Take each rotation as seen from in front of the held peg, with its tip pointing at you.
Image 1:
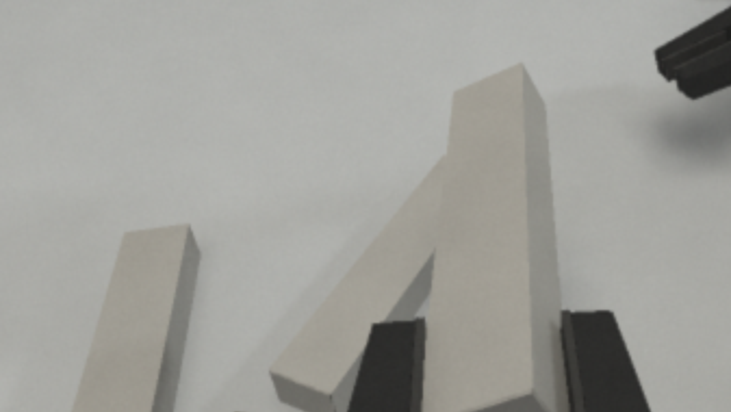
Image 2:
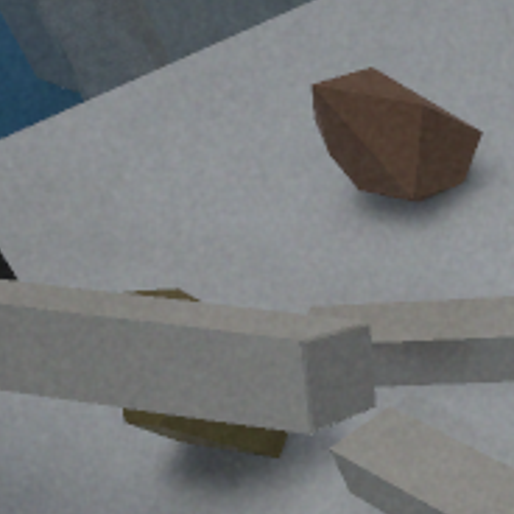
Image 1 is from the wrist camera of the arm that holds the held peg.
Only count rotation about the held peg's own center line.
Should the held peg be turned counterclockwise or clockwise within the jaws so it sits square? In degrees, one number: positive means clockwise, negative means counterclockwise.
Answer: -25

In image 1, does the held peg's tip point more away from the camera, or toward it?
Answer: away
